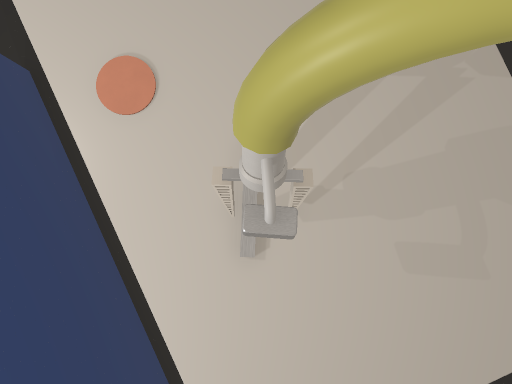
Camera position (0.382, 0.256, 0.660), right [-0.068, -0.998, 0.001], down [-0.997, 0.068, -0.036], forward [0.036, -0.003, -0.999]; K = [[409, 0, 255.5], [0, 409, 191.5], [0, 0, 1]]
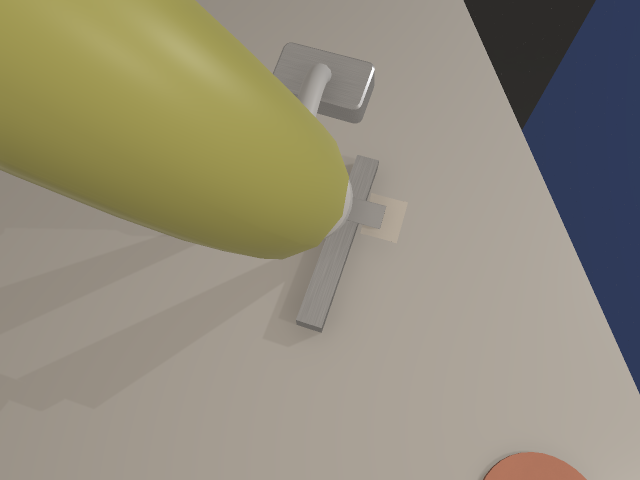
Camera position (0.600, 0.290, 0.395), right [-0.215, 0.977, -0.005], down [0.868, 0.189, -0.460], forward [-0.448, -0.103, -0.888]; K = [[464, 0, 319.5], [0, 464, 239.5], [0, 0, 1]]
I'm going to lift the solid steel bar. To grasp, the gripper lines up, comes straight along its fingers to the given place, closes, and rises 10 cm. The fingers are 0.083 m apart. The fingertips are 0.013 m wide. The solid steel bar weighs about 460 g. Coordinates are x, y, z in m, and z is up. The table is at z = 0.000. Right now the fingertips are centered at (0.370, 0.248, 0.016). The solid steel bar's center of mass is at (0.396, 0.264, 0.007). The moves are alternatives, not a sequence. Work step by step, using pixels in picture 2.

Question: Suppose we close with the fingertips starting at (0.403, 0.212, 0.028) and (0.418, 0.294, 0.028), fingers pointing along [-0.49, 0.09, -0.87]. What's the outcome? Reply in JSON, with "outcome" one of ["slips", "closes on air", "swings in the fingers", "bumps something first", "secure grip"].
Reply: Open fingertips: (284, 222) and (370, 253)
Their height above the table: 0.028 m
Way in: clear.
Between the pads: nothing. They close 0.012 m short of it.
Answer: {"outcome": "closes on air"}

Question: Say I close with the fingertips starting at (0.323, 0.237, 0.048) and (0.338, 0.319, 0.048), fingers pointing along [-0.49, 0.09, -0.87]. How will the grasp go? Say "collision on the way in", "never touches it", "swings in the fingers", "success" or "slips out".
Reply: Open fingertips: (329, 144) and (413, 171)
Their height above the table: 0.048 m
Way in: clear.
Between the pads: nothing. They close 0.036 m short of it.
Answer: never touches it

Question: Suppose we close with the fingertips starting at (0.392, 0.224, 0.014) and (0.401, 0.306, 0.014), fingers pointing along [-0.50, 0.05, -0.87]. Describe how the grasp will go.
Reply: Open fingertips: (300, 222) and (385, 247)
Their height above the table: 0.014 m
Way in: clear.
The fingers overlap it by 0.004 m from their tips.
Width at the pads: 0.022 m
Once gripped, the pads press on it head-on.
Weight: about 460 g
Center of mass: (340, 236)
The pads can hold that.
Answer: It's held firmly, and lifts cleanly.

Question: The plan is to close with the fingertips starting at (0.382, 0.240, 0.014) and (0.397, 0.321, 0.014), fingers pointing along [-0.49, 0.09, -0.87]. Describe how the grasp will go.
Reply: Open fingertips: (318, 215) and (402, 245)
Their height above the table: 0.014 m
Way in: clear.
The fingers overlap it by 0.004 m from their tips.
Width at the pads: 0.022 m
Once gripped, the pads press on it head-on.
Weight: about 460 g
Center of mass: (340, 236)
The pads can hold that.
Answer: It's held firmly, and lifts cleanly.

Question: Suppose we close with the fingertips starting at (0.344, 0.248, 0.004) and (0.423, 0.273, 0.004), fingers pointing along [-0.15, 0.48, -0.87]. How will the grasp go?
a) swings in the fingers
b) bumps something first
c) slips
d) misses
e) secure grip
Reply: Open fingertips: (335, 190) and (344, 265)
Their height above the table: 0.004 m
Way in: a finger hits the solid steel bar at (331, 265).
Answer: b
